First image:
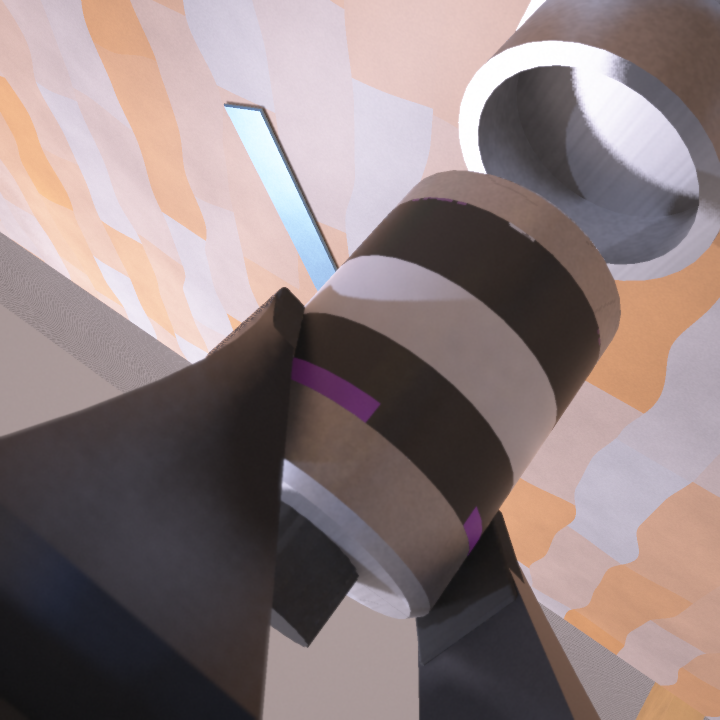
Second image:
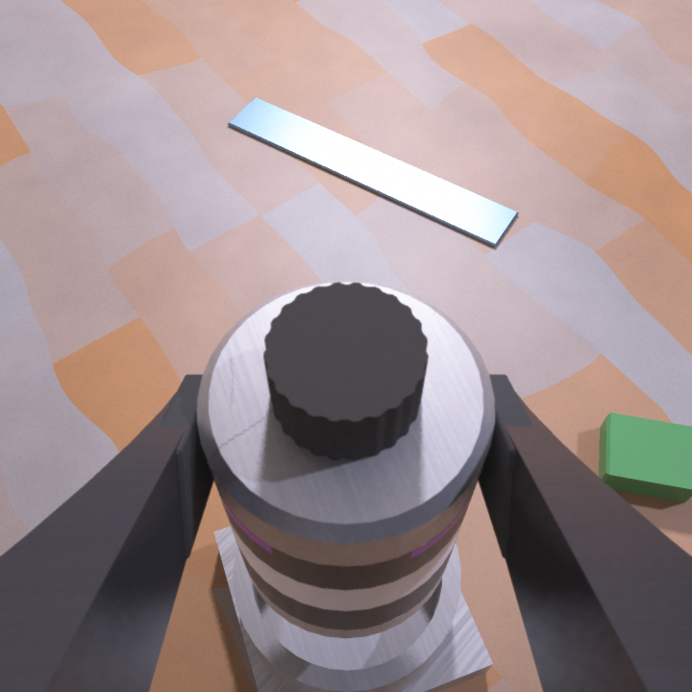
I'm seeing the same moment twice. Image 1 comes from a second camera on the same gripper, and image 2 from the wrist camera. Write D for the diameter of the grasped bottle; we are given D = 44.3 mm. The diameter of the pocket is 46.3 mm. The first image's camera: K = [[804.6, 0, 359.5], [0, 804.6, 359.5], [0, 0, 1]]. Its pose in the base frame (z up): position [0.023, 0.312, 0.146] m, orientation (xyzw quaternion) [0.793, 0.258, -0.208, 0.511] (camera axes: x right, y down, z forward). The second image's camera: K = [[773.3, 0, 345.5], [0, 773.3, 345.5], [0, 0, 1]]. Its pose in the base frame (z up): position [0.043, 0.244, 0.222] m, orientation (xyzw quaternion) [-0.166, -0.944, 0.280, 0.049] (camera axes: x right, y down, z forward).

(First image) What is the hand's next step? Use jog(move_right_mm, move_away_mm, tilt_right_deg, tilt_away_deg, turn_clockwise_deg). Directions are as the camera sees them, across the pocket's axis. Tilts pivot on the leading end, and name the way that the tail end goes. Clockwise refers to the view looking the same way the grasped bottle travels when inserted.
jog(-0.3, 0.1, 0, 0, 0)
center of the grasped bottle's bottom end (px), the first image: [509, 265]
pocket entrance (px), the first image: [580, 173]
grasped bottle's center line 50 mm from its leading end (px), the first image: [343, 476]
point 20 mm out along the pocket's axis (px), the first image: [527, 240]
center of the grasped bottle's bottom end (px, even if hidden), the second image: [346, 532]
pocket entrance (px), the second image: [347, 568]
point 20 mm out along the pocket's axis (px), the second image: [347, 541]
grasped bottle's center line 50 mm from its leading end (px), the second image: [345, 425]
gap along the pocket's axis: 27 mm
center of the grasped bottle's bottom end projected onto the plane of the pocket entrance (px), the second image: [346, 569]
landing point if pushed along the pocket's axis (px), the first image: [581, 173]
